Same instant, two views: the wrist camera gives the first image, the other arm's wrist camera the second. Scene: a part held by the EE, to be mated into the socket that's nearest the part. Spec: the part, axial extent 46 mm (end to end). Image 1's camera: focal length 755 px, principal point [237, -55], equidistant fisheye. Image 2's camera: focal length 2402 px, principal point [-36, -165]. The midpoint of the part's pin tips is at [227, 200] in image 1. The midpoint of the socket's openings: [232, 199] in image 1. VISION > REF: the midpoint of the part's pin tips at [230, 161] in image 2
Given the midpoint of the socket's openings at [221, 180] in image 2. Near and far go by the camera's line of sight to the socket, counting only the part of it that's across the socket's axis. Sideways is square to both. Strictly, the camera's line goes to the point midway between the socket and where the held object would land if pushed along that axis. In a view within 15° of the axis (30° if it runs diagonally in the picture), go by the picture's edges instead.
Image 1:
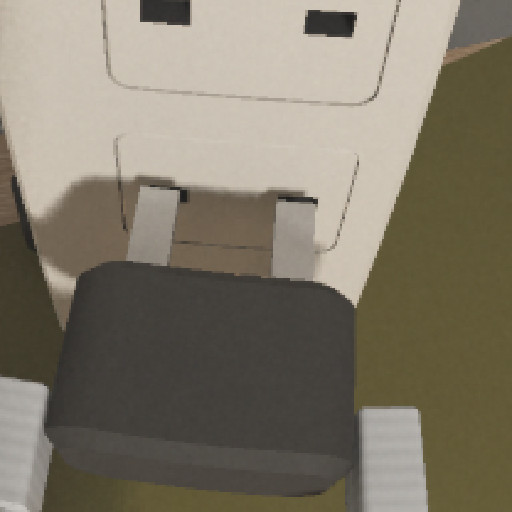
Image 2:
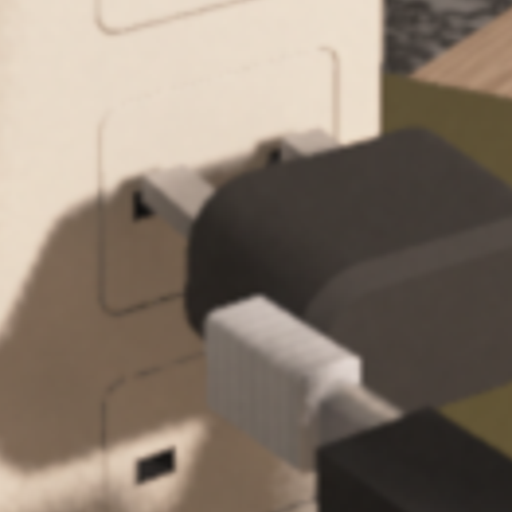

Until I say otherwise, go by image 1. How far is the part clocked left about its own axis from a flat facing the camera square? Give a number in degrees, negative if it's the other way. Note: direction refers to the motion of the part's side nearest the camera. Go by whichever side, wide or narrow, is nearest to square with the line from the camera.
1
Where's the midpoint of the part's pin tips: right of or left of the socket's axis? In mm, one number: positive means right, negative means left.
-1
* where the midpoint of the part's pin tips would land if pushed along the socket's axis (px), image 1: [229, 183]
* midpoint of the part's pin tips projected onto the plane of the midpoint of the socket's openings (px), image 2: [216, 152]
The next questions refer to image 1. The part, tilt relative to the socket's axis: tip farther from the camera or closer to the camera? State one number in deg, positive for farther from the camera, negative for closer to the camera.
-4
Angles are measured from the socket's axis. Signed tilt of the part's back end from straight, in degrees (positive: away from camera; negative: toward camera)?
+4°
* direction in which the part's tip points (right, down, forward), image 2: [-0.47, -0.34, 0.82]
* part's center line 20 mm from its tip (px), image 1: [214, 311]
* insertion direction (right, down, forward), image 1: [0.06, -0.58, 0.81]
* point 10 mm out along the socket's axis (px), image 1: [228, 248]
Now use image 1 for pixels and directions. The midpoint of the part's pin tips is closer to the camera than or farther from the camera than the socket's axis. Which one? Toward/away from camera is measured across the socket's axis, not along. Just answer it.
closer
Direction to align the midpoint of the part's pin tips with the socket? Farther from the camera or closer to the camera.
farther
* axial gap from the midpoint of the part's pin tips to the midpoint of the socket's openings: 3 mm
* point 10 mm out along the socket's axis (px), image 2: [264, 210]
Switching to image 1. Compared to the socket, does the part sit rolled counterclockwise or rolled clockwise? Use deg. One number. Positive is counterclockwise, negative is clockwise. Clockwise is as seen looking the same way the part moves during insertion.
-1
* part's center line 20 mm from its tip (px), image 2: [317, 232]
